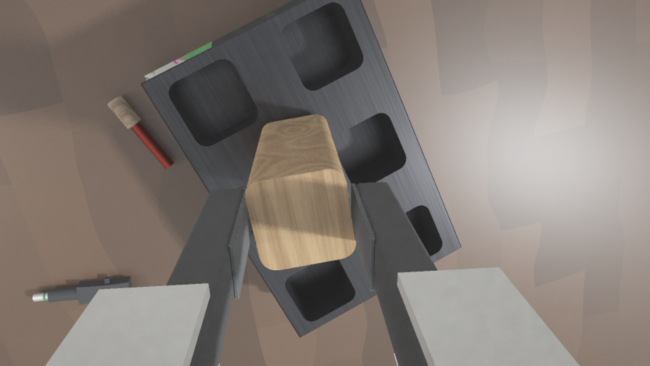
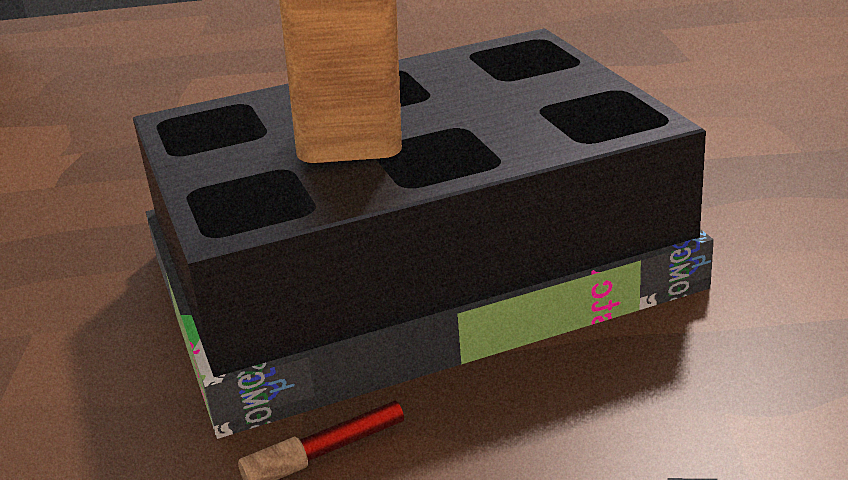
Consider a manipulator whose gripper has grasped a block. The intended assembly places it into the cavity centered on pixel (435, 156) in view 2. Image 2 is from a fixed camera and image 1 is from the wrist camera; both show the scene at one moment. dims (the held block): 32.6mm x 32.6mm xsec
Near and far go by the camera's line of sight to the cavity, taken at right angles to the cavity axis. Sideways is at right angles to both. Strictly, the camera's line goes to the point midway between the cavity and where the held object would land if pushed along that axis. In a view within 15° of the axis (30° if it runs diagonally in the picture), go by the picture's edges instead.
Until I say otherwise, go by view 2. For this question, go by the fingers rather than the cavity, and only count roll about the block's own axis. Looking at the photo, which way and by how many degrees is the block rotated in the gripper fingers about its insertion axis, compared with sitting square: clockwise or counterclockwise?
counterclockwise, 8°

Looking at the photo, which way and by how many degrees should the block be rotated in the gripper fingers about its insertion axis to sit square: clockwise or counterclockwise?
clockwise, 8°

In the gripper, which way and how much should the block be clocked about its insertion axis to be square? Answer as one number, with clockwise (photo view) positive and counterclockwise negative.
8°

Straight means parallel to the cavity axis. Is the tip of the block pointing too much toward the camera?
No

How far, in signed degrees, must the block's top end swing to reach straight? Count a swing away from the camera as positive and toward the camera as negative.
+9°

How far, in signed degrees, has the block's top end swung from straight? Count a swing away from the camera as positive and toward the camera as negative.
-9°

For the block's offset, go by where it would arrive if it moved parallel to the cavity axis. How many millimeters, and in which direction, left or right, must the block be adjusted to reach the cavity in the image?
26.2 mm, right

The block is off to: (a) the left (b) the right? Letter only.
a

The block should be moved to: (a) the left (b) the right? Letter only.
b

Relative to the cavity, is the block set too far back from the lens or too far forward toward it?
Too far back from the lens, 17.8 mm.

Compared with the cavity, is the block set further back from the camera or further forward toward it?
Further back

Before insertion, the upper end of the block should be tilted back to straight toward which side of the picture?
Left

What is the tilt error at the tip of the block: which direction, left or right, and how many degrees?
Left, 3°

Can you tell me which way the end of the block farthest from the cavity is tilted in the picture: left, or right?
Right

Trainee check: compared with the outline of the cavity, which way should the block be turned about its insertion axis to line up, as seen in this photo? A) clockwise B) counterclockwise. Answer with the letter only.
B

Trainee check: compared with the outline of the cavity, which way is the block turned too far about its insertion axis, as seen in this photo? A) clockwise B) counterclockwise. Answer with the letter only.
A
